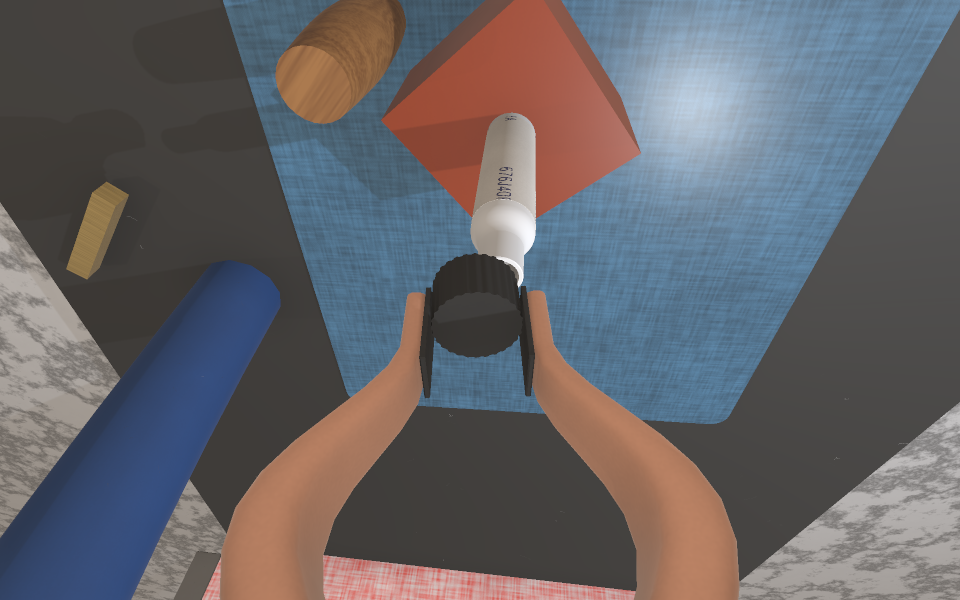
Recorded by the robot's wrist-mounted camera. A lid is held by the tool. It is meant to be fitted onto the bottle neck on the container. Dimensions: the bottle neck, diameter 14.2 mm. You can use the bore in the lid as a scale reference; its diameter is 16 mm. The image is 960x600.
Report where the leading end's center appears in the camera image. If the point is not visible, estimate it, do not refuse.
(475, 287)

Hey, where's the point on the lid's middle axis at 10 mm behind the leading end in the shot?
(476, 314)

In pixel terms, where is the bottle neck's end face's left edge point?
(475, 274)

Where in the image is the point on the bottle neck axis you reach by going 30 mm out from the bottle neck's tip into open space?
(492, 353)

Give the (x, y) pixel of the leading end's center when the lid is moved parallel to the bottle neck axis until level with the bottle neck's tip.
(480, 248)

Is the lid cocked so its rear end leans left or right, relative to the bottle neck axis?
right

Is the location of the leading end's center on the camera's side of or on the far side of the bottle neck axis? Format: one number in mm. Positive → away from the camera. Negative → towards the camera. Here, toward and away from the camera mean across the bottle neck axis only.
-9.5

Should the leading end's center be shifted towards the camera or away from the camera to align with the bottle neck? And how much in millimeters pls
9.5 mm away

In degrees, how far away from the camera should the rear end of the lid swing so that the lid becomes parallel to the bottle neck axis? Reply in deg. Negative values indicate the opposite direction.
1
